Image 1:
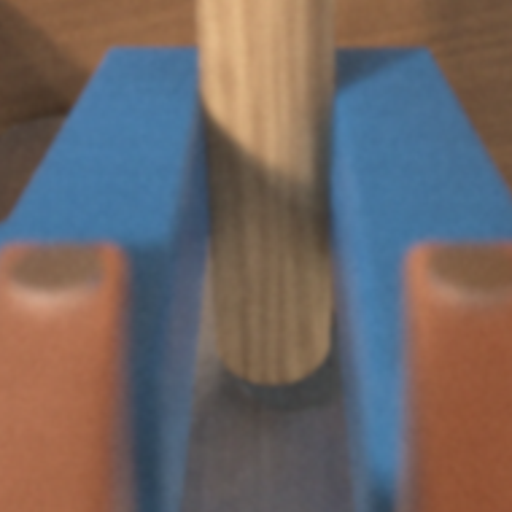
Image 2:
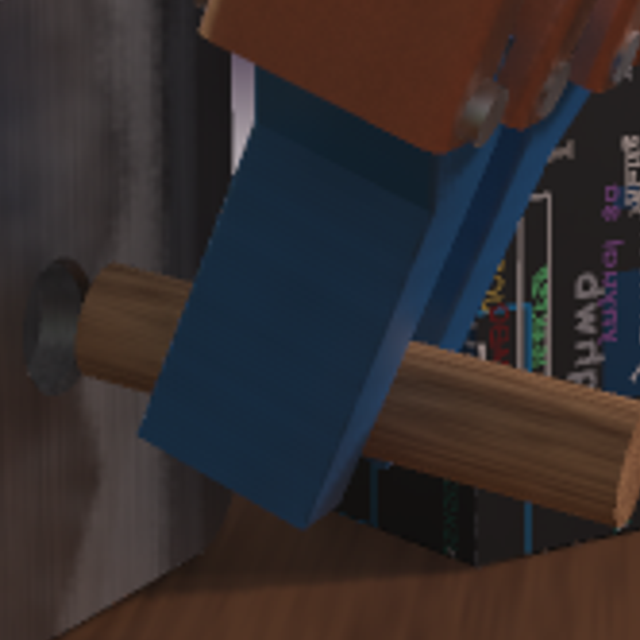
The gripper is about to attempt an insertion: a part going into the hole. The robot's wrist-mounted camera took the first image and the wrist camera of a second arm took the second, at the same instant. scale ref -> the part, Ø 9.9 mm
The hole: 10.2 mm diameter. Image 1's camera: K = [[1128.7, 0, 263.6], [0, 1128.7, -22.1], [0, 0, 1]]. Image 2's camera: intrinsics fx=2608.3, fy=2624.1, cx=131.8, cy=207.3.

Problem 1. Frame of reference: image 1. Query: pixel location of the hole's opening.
(293, 352)

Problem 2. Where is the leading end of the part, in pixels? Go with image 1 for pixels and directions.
(272, 337)

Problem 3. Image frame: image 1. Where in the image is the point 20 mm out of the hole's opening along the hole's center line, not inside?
(314, 212)

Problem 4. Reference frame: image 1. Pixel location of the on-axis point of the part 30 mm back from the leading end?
(266, 52)

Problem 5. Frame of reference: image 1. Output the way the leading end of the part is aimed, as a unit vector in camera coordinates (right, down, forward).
[0.02, 0.86, 0.51]

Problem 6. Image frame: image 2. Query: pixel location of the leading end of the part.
(102, 319)

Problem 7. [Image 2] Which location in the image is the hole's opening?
(59, 326)

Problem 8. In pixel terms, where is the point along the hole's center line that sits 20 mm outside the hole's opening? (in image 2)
(271, 349)

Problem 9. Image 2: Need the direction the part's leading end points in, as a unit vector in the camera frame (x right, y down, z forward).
[-0.90, -0.23, 0.38]

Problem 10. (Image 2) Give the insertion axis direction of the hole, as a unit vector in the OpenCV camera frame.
[-0.87, -0.07, 0.49]

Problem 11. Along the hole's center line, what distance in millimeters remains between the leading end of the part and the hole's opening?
3.0 mm

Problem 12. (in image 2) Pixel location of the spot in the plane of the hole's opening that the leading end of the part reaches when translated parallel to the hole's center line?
(72, 316)

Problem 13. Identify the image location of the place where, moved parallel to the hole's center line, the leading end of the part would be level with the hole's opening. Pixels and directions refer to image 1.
(269, 356)

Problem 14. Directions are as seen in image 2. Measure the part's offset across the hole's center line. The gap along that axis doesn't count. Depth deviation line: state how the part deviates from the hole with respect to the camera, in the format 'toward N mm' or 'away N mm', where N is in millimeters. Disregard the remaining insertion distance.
away 1.9 mm

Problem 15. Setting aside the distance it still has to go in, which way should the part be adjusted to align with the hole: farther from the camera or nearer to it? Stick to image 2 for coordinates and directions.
Nearer

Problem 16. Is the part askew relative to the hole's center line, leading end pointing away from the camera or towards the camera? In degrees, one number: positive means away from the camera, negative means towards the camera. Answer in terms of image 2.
-7.2

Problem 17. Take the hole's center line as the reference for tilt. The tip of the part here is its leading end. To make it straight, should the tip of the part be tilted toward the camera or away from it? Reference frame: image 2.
The tip should be tilted 7.2° away from the camera.

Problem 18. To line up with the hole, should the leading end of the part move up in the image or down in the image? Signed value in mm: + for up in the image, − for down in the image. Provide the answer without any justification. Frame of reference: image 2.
-1.0

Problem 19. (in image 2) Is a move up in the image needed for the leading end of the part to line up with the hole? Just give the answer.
No

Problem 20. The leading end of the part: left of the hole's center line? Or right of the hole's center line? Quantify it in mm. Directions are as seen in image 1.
Left, 2.0 mm

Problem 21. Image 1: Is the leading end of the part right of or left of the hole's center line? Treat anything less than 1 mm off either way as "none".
Left
